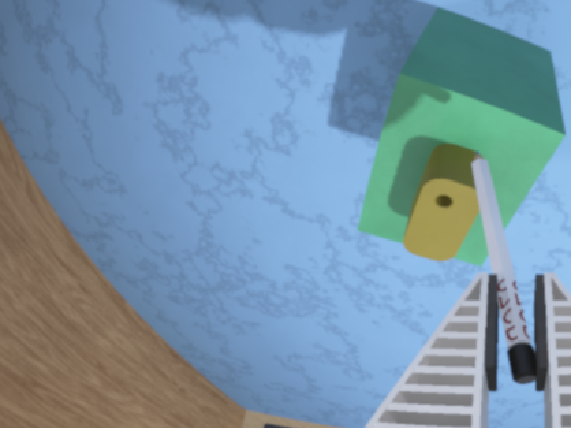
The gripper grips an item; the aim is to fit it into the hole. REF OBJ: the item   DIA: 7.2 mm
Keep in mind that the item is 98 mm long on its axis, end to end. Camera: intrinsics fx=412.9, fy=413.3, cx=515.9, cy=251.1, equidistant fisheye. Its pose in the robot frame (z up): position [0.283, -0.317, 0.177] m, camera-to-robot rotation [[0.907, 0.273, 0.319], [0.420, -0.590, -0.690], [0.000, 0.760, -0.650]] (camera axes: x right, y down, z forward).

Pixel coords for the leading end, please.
(477, 151)

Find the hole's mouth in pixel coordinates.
(443, 201)

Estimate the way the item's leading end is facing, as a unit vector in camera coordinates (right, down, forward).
[-0.19, -0.75, 0.63]

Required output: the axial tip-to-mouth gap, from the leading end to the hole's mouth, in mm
5.2 mm

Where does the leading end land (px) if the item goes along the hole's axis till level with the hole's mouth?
(478, 144)

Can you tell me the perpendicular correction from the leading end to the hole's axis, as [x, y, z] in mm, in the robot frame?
[-3.1, -37.0, 0.0]

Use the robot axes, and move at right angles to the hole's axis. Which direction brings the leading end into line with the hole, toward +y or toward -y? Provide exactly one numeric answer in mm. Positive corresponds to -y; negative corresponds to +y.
37.0

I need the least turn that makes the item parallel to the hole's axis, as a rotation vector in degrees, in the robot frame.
[4, -10, 0]

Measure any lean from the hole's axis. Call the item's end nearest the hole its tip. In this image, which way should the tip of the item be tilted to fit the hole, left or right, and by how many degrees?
Right, 10.9 degrees

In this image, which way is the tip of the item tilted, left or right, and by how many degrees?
Left, 10.9 degrees

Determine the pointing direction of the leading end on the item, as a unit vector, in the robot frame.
[-0.18, -0.07, -0.98]

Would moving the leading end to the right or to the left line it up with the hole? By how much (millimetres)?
Left, 11.0 mm

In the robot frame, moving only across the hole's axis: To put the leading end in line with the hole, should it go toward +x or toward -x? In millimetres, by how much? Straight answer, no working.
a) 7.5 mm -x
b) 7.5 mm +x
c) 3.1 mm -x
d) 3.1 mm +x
c

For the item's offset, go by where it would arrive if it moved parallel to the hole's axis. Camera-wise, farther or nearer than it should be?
Nearer
